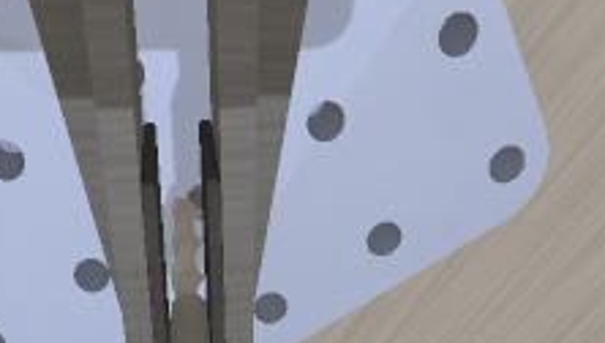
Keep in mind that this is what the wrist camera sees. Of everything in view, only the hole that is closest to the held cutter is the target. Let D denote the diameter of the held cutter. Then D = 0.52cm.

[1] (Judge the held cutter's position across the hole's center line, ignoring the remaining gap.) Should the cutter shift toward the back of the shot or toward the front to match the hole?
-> Toward the back
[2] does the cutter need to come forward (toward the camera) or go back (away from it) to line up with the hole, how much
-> back, 4.8 mm
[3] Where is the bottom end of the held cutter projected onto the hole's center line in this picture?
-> [211, 227]
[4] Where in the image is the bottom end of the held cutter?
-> [187, 206]
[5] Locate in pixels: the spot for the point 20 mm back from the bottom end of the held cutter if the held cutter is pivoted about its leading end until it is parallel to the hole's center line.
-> [197, 250]
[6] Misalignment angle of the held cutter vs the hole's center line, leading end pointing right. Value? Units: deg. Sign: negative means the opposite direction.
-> +4.7
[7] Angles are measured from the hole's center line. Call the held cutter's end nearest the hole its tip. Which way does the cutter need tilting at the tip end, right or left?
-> Left
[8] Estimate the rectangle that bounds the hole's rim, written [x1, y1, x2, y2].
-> [185, 183, 222, 220]
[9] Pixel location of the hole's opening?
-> [204, 202]
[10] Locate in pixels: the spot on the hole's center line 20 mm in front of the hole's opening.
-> [215, 241]
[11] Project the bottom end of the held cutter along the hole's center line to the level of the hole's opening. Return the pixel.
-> [181, 182]
